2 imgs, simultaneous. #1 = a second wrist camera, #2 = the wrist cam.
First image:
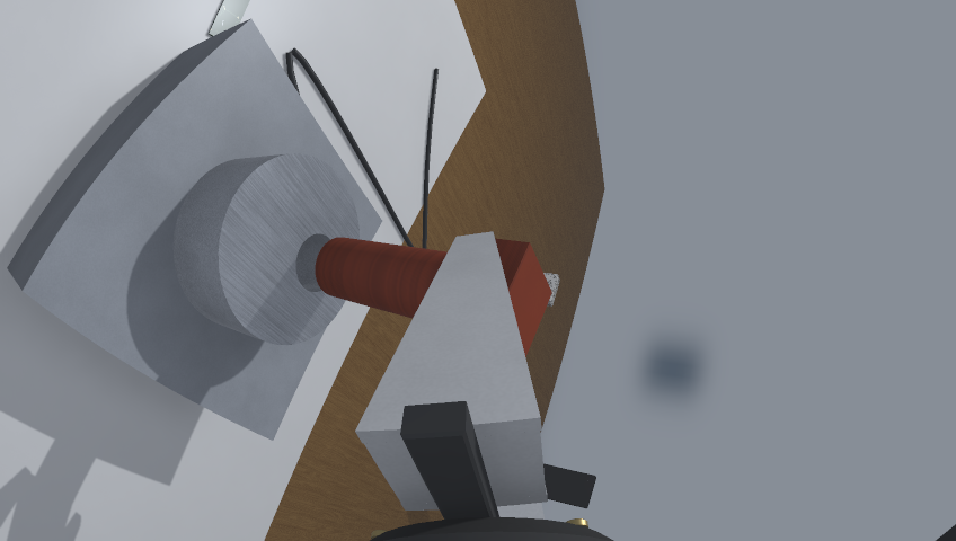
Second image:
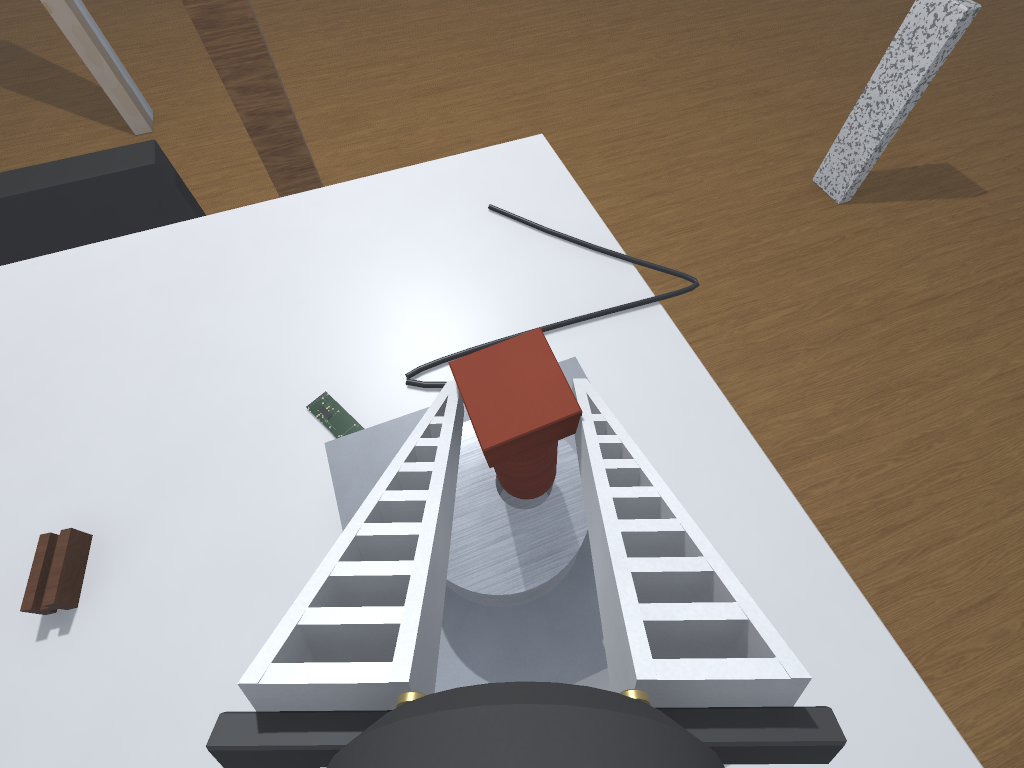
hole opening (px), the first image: (317, 263)
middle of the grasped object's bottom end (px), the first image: (338, 266)
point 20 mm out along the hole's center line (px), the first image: (345, 267)
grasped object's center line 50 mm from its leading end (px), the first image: (414, 282)
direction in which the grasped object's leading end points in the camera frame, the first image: [-0.84, -0.14, 0.53]
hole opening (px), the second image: (524, 480)
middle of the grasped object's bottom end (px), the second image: (526, 469)
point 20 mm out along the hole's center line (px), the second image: (524, 466)
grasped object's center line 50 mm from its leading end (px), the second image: (521, 438)
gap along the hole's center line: 14.0 mm
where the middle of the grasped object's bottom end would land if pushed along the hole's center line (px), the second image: (526, 479)
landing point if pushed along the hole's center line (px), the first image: (319, 263)
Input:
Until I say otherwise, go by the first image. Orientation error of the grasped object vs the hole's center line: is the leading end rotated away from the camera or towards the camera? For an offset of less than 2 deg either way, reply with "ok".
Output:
away
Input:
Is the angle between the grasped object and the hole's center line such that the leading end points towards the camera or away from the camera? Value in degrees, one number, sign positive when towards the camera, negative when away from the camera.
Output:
-7
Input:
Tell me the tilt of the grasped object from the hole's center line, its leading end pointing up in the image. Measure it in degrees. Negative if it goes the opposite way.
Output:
2
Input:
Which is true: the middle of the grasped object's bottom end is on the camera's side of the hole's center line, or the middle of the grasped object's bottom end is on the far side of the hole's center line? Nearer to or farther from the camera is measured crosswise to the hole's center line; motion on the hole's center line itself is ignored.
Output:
far side
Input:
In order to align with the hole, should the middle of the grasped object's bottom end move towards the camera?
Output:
yes
